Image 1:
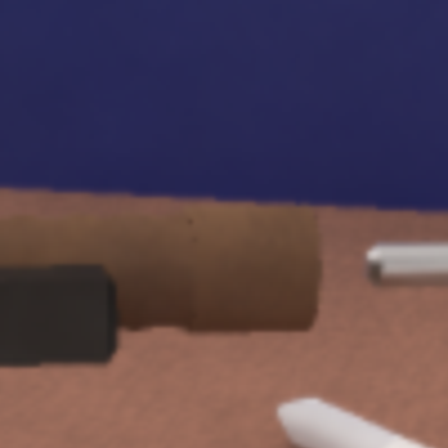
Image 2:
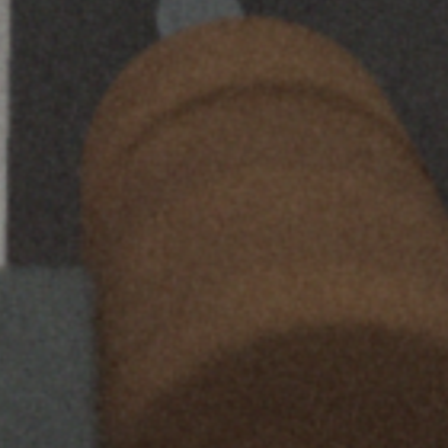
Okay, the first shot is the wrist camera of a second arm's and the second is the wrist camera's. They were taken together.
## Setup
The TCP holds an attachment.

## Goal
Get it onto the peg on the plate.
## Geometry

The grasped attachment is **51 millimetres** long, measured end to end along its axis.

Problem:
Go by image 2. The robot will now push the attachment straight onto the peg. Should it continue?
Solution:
Yes. It's lined up and straight, so slide it straight on.
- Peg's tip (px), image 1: [366, 267]
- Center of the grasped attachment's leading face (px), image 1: [308, 268]
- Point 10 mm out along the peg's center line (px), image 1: [297, 268]
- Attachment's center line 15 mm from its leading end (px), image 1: [202, 270]
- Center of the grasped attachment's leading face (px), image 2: [242, 176]
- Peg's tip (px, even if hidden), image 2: [233, 142]
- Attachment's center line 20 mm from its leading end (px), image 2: [270, 278]
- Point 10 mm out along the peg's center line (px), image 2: [244, 184]
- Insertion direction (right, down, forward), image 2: [-0.01, -0.32, 0.95]
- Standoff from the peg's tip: 8.3 mm
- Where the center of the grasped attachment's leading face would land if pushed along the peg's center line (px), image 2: [233, 142]
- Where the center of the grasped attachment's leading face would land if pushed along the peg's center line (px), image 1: [366, 267]
